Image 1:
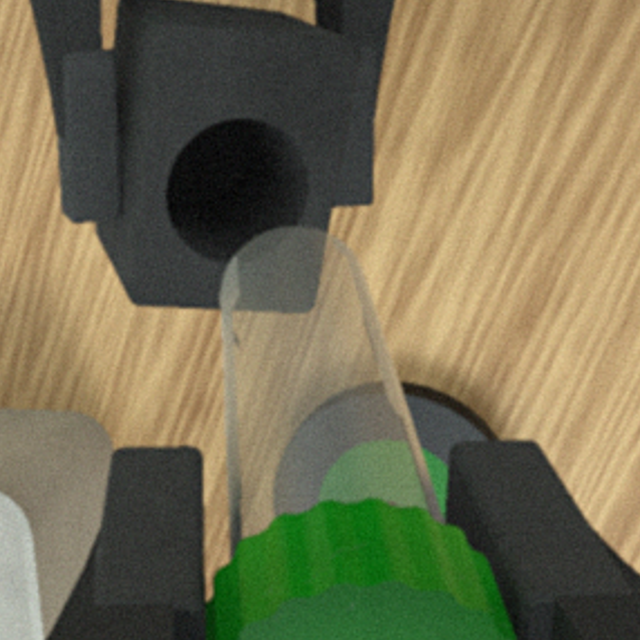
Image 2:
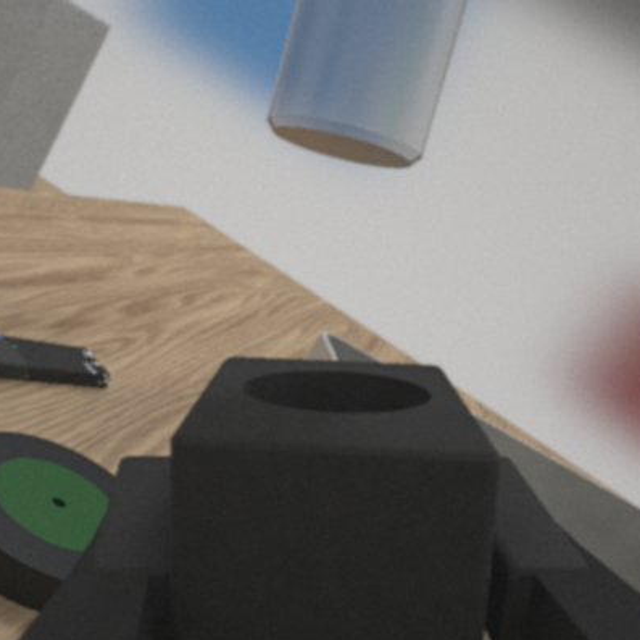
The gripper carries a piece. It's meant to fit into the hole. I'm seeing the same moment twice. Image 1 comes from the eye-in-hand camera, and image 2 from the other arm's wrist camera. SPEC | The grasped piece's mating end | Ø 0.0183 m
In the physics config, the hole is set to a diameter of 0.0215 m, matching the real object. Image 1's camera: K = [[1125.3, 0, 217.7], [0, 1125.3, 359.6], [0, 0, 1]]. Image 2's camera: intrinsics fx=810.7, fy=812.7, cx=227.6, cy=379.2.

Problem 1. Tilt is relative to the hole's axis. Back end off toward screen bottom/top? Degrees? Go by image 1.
Toward screen bottom, 3.6°

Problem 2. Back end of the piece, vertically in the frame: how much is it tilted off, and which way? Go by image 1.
3.6°, down

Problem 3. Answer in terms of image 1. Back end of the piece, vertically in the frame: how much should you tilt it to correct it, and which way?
3.6°, up

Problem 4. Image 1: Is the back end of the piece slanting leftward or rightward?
It slants leftward.

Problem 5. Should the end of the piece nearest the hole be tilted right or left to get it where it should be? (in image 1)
left

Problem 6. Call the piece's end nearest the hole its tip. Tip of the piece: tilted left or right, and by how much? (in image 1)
Right by 13.6°

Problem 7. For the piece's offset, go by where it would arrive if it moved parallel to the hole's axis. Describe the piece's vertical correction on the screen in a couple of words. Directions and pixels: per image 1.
Move it up

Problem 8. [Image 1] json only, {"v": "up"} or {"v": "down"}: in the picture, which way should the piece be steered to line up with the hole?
{"v": "up"}

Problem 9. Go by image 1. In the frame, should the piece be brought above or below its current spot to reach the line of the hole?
Above
